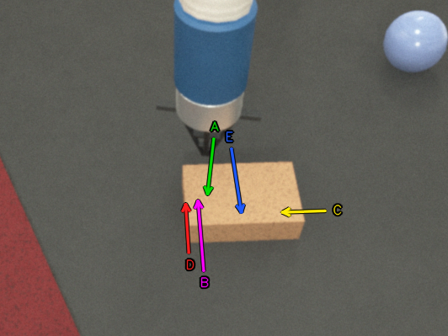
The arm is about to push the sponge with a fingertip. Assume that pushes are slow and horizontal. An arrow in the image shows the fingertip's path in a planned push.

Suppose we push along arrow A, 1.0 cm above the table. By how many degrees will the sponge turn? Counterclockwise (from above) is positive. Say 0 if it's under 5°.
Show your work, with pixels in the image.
The push goes from (213, 138) to (207, 194).
In the image, it goes mostly down.
The center of mass is at (239, 201).
The push's line passes left of the center of mass.
Pushing down, left of the center of mass, turns it counterclockwise.
Answer: 18
